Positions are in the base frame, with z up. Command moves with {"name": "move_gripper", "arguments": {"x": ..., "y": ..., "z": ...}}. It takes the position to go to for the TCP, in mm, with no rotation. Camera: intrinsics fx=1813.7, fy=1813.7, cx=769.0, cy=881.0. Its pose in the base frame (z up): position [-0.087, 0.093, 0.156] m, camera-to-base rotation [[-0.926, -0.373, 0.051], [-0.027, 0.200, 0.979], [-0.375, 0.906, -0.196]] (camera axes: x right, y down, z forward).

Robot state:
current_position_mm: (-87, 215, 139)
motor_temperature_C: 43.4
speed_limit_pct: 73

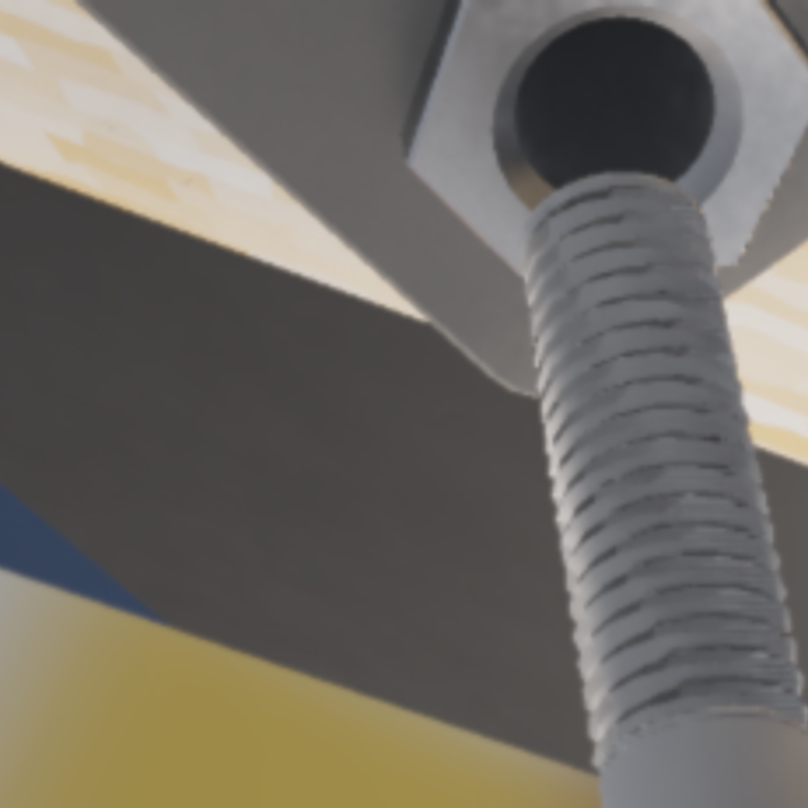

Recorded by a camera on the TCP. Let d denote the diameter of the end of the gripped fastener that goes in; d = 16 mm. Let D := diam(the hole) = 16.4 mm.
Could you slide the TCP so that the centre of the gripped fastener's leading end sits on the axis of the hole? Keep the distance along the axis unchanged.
{"name": "move_gripper", "arguments": {"x": -88, "y": 210, "z": 136}}
